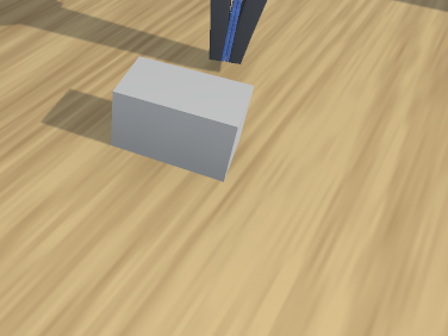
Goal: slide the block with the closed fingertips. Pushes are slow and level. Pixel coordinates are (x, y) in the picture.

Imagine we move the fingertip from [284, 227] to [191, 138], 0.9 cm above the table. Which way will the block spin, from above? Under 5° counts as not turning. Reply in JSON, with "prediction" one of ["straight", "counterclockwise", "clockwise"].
{"prediction": "counterclockwise"}
